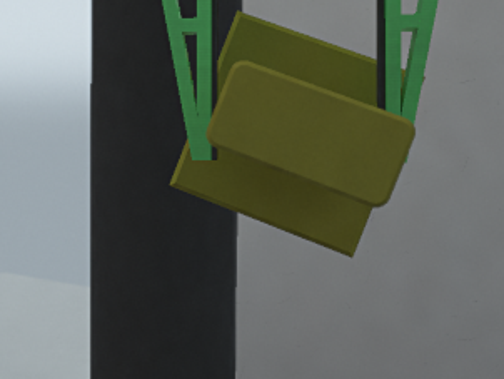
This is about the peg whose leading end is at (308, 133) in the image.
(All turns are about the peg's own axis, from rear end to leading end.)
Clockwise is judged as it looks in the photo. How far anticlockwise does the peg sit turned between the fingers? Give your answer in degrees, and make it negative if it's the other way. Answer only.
-20.9
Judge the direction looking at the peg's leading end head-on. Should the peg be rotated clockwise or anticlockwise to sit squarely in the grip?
anticlockwise
